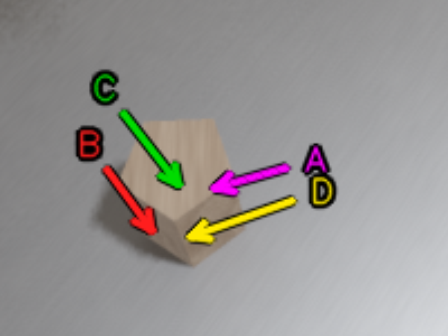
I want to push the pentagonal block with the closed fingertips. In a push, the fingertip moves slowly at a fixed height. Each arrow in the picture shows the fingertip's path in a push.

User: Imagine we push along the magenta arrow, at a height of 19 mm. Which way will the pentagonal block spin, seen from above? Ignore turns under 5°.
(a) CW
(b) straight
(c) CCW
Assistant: b

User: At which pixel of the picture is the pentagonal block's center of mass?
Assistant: [186, 191]

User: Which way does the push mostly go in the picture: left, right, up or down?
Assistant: left

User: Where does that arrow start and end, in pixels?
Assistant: From [285, 168] to [215, 188]
